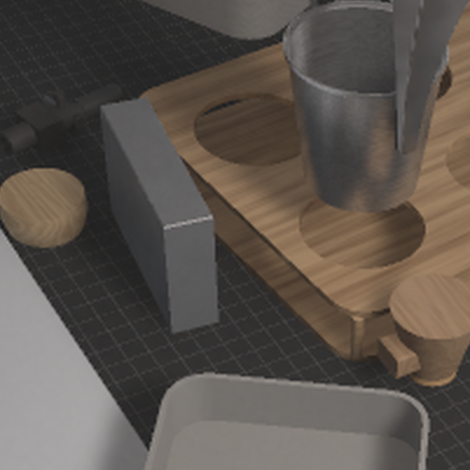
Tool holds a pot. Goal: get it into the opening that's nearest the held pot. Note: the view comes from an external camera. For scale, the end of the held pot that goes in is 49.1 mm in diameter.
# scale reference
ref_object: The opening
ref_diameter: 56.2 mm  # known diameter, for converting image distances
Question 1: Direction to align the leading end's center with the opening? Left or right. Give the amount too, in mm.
Right, 1.5 mm

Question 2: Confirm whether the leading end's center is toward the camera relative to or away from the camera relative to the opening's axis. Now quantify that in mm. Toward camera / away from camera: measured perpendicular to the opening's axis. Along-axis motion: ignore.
Away, 2.0 mm
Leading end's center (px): (361, 176)
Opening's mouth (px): (362, 226)
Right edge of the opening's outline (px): (425, 230)
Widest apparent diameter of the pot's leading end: 114 px
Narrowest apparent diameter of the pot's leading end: 71 px
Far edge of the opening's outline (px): (364, 186)
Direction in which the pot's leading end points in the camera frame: [-0.14, 0.67, 0.72]
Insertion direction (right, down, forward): [-0.14, 0.67, 0.72]
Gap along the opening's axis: 26.9 mm
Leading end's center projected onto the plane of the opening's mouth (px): (359, 223)
